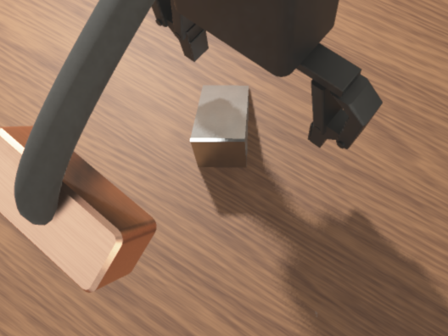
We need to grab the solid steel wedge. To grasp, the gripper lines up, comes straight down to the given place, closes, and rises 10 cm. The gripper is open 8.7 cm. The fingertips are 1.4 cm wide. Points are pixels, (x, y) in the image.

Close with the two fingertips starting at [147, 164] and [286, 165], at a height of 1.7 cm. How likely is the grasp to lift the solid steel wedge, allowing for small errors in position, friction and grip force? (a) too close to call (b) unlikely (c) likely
a
